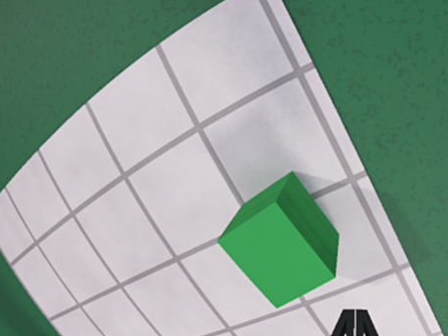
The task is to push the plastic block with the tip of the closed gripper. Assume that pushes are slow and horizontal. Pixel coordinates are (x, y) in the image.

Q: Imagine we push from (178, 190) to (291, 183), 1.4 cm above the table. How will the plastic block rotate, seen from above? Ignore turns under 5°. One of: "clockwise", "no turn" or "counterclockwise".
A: clockwise
